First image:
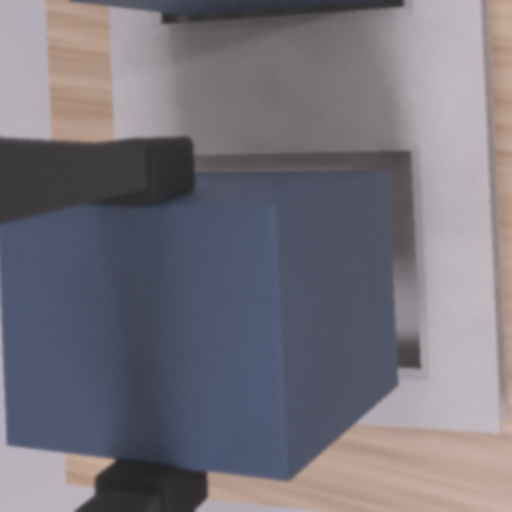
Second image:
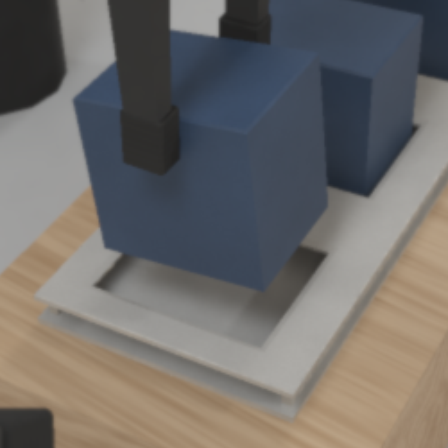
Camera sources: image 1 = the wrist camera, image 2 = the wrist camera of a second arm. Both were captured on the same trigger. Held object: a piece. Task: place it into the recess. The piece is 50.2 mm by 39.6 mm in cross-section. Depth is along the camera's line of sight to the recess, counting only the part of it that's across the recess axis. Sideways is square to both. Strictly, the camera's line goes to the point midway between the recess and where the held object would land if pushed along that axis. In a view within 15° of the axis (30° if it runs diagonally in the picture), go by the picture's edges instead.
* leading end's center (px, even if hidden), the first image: (272, 272)
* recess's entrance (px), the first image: (286, 258)
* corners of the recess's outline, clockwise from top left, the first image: (164, 156), (409, 150), (420, 370), (173, 358)
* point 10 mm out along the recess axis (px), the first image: (269, 267)
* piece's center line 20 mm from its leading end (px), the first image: (223, 293)
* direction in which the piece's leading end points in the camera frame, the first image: [0.42, -0.01, 0.91]
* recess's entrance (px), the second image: (211, 266)
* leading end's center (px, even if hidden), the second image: (216, 229)
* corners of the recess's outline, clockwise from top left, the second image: (169, 199), (329, 249), (260, 345), (91, 283)
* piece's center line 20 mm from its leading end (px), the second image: (208, 170)
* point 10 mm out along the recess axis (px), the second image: (210, 240)
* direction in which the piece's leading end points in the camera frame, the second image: [0.14, 0.78, 0.61]
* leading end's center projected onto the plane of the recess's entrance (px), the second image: (218, 269)
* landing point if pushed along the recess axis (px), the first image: (297, 259)
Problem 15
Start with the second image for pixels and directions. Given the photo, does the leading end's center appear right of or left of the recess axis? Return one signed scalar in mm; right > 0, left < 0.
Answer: +2.0
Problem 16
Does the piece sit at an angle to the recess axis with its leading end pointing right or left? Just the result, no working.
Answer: right
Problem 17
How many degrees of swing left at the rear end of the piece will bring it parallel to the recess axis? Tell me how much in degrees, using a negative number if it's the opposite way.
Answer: -4
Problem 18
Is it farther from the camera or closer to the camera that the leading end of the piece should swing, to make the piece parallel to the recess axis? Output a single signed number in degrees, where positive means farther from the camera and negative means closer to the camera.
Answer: +2
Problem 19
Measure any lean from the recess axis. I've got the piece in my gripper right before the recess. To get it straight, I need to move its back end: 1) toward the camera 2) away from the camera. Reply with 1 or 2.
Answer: 1
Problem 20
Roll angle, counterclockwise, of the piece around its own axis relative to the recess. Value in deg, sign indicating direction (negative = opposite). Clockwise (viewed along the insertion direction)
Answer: 0
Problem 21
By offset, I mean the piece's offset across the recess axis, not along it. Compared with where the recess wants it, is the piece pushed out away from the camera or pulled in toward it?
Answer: Pulled in
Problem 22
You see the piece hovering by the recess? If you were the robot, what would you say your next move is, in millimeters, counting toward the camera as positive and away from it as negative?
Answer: -1.3 mm
